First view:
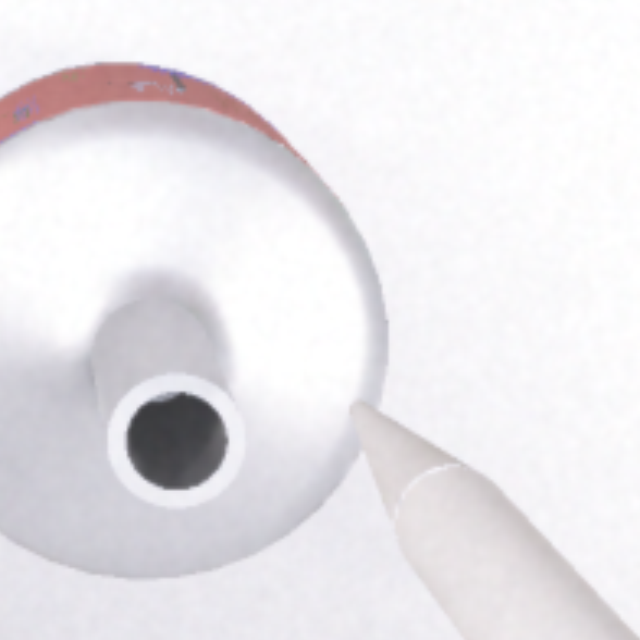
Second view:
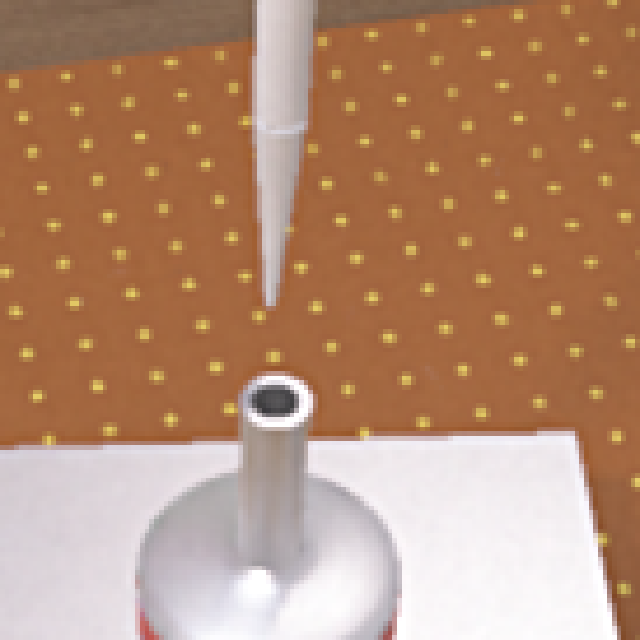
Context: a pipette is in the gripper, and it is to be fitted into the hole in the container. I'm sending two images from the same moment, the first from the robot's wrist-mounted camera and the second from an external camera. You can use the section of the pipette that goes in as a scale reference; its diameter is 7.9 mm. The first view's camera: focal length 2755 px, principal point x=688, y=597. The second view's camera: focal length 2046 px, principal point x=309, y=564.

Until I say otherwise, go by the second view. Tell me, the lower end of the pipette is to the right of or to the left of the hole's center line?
Left
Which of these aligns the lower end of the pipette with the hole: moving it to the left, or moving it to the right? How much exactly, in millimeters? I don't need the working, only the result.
Right, 1.4 mm
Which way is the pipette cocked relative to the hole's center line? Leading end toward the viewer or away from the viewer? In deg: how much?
Toward, 2°
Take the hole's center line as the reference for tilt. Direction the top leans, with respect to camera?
Away from the camera.
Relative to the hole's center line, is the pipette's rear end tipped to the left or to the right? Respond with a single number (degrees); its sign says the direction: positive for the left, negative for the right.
-1
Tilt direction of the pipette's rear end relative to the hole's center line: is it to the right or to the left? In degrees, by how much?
Right, 1°
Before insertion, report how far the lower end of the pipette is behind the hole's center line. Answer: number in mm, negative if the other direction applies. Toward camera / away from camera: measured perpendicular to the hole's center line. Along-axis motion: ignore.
14.8
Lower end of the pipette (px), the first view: x=358, y=409
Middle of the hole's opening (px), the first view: x=176, y=441
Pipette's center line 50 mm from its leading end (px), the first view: x=488, y=567
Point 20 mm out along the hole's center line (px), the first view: x=193, y=496
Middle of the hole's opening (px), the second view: x=275, y=401
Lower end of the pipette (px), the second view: x=270, y=304
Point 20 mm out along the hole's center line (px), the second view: x=278, y=313
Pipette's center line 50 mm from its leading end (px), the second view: x=284, y=48
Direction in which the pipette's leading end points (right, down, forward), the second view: [-0.05, 0.65, 0.76]
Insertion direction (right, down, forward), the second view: [-0.04, 0.62, 0.79]
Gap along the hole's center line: 7.6 mm
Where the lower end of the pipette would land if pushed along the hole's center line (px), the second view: x=269, y=336
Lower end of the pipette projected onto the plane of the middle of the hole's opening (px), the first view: x=347, y=391
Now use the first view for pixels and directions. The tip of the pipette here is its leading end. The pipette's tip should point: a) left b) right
b
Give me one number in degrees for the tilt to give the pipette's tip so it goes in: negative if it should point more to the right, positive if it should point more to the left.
-3°
